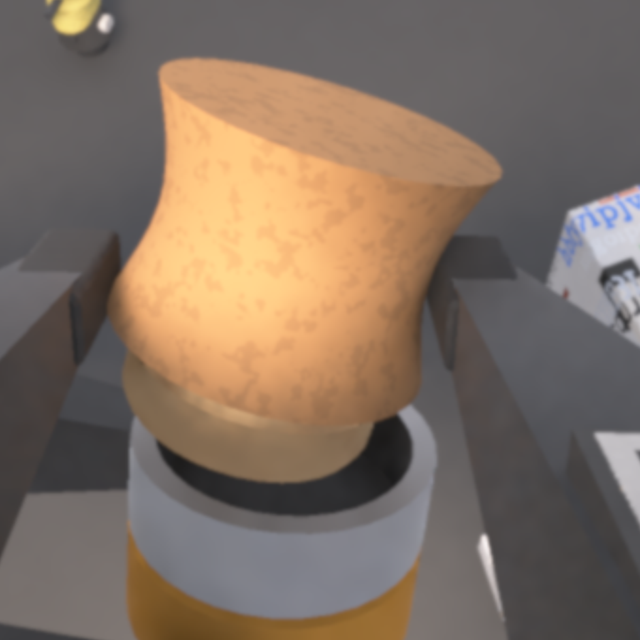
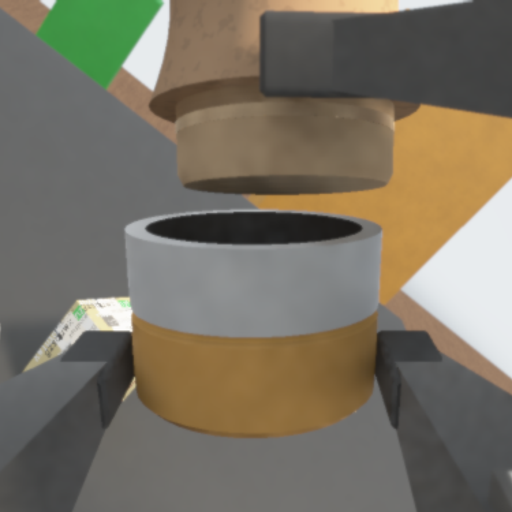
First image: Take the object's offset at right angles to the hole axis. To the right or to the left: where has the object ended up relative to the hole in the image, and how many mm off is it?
To the left, 4.6 mm
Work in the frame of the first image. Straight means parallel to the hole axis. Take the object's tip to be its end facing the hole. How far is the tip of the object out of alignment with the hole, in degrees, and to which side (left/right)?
11 degrees, left
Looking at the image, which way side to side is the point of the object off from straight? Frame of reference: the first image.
Left
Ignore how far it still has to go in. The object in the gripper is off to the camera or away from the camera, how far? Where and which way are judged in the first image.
To the camera, 3.9 mm.
